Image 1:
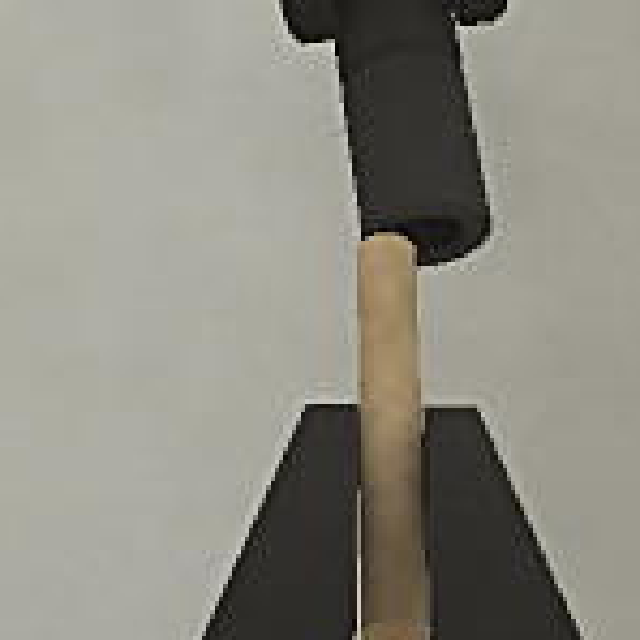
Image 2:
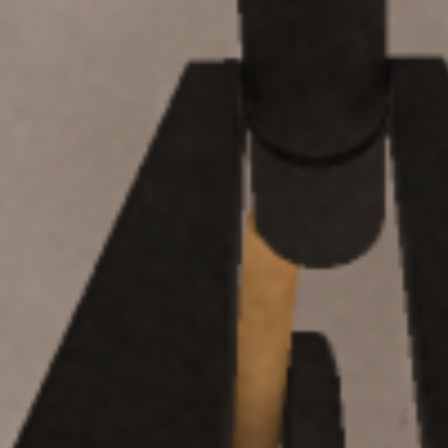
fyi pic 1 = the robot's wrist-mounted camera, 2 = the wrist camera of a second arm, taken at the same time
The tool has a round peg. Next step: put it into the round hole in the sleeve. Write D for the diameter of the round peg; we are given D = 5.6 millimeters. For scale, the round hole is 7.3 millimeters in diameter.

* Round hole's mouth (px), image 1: (427, 238)
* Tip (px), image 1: (385, 251)
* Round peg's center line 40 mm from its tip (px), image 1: (395, 626)
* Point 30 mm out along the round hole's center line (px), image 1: (475, 533)
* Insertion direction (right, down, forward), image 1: [-0.08, -0.84, 0.53]
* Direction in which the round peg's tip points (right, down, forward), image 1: [0.05, -0.73, 0.68]
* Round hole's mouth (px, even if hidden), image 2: (319, 212)
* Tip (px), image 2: (275, 220)
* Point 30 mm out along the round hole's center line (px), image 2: (323, 362)
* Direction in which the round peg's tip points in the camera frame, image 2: [0.04, -0.83, -0.56]
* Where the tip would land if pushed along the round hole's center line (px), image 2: (275, 214)
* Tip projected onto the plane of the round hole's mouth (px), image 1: (384, 242)
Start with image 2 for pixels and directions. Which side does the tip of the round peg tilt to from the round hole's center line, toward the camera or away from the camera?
Away
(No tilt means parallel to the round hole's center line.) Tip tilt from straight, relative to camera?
11° away from the camera.
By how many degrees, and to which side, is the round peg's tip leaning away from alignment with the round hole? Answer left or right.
6 degrees, right
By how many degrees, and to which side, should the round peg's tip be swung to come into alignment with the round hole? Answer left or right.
6 degrees, left
